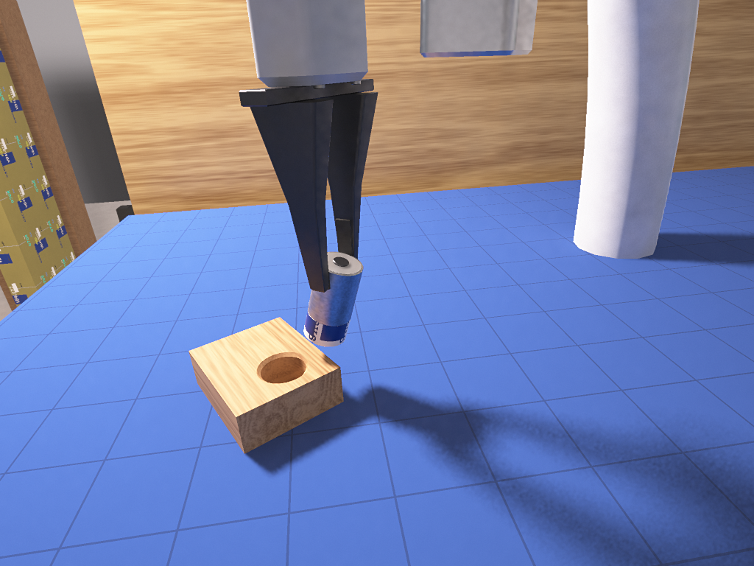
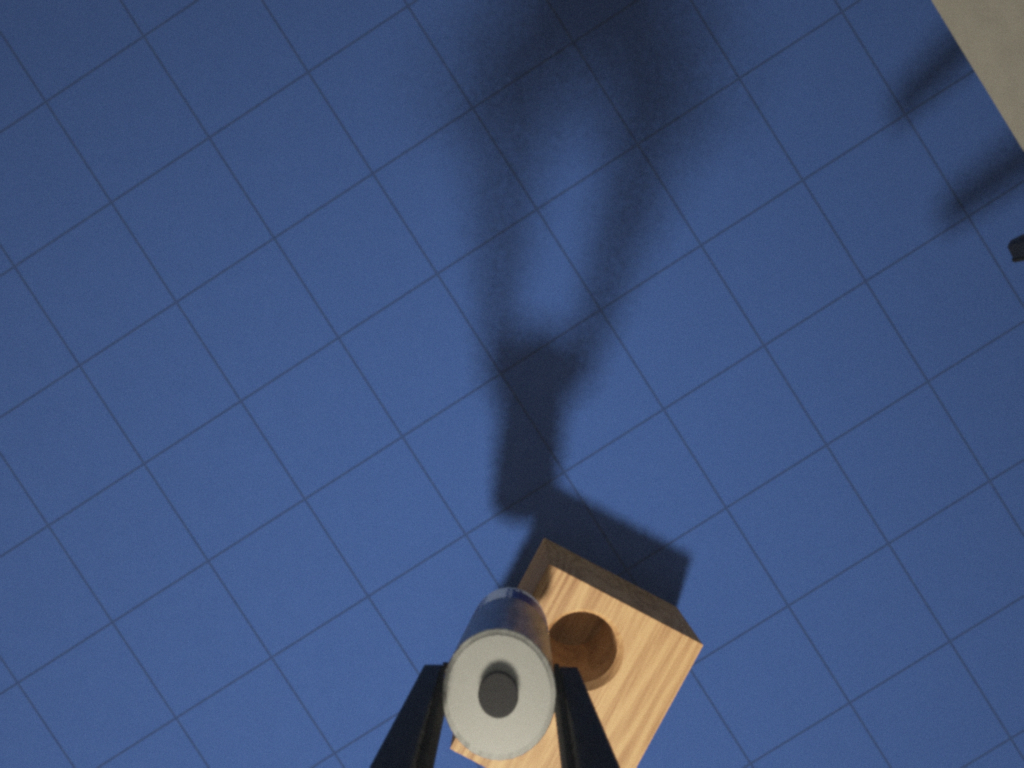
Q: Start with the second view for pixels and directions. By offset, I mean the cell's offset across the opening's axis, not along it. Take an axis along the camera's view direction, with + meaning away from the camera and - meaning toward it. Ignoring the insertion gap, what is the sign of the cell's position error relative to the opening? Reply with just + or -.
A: -
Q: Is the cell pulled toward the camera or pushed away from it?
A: pulled
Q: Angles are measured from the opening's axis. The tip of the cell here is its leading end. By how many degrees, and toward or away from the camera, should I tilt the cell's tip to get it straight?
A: 16.5 degrees, toward the camera.
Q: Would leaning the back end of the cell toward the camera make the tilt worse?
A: Yes
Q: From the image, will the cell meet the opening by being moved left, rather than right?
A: No
